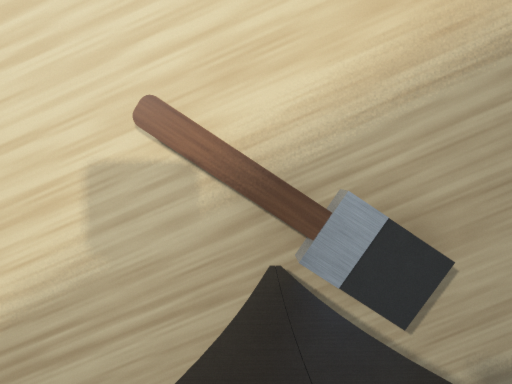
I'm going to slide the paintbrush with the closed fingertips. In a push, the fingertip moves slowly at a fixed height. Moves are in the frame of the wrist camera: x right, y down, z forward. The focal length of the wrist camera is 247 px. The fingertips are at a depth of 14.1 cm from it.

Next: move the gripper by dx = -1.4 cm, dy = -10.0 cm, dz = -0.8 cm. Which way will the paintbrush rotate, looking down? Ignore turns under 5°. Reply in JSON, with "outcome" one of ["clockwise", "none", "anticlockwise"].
{"outcome": "clockwise"}
